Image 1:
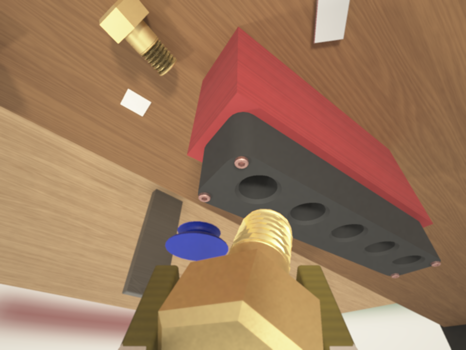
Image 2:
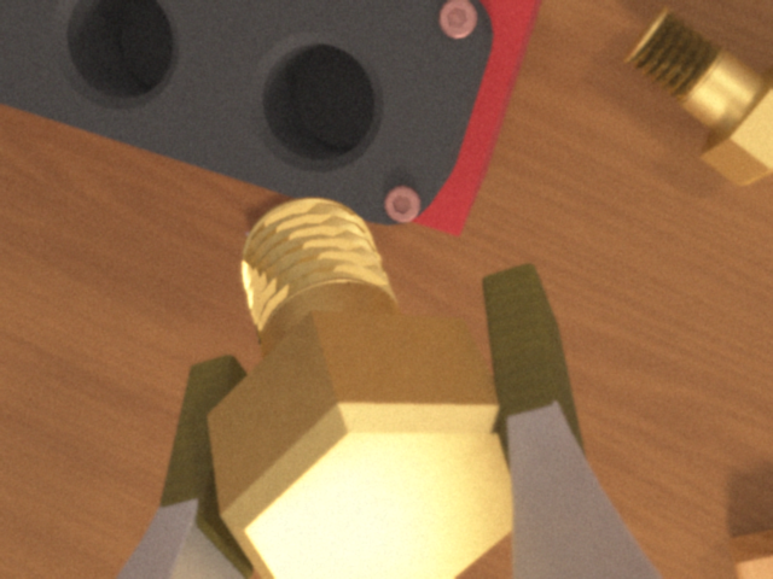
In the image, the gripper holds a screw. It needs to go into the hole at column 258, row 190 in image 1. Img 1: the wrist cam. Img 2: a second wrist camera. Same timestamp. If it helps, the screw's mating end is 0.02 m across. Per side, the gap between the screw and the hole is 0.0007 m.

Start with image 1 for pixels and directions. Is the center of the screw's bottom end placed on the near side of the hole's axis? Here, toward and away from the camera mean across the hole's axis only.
Yes
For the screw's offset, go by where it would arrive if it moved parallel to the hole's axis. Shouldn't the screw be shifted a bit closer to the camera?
No
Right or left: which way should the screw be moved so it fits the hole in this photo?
left
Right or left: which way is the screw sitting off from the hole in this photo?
right
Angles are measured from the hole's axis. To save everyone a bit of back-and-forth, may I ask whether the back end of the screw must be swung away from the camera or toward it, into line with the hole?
Away
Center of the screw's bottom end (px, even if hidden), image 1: (266, 231)
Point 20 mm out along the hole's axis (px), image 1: (260, 223)
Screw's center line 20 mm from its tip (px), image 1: (257, 265)
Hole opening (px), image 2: (315, 103)
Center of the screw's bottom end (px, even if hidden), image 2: (305, 250)
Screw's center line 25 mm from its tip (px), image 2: (339, 357)
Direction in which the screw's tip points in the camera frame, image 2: [-0.24, -0.59, 0.77]
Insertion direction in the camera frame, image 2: [0.17, -0.26, 0.95]
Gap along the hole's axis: 35 mm
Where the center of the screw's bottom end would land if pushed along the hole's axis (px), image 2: (352, 208)
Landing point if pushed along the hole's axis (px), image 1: (261, 164)
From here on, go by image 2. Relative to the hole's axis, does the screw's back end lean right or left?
Right
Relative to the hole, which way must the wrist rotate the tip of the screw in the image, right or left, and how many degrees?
Right, 23 degrees
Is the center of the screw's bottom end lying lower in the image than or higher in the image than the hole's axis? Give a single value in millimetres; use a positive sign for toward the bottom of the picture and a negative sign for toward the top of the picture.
19
